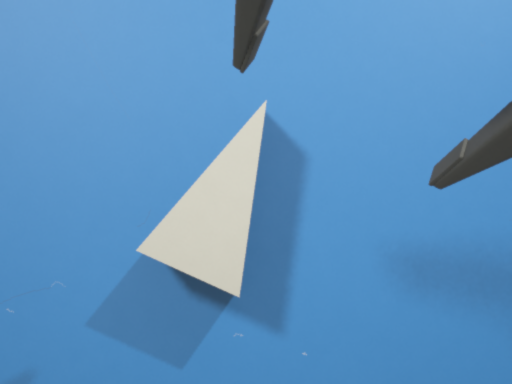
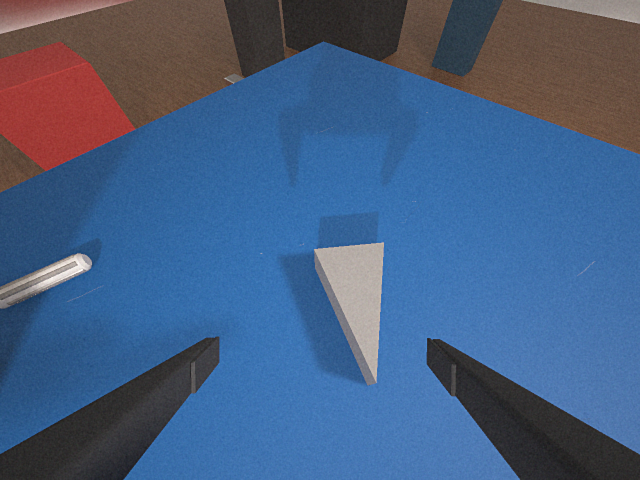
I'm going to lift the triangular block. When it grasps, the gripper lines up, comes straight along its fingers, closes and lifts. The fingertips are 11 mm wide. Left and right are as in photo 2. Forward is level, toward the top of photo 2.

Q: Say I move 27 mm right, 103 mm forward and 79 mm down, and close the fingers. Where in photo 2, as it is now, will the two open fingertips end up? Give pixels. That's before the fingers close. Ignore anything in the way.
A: [303, 242] and [399, 242]

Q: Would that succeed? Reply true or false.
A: false

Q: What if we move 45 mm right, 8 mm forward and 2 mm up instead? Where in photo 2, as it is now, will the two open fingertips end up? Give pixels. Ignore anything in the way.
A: [326, 328] and [528, 329]

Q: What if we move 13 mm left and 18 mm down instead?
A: [206, 355] and [386, 357]

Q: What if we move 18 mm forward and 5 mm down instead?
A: [231, 309] and [414, 310]

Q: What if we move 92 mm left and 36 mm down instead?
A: [74, 360] and [232, 361]

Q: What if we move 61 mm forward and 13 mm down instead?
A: [249, 242] and [394, 243]

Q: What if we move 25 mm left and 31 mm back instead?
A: [131, 443] and [376, 447]

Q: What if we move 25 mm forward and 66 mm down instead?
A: [260, 326] and [384, 327]

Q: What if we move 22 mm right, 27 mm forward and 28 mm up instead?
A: [267, 260] and [493, 261]
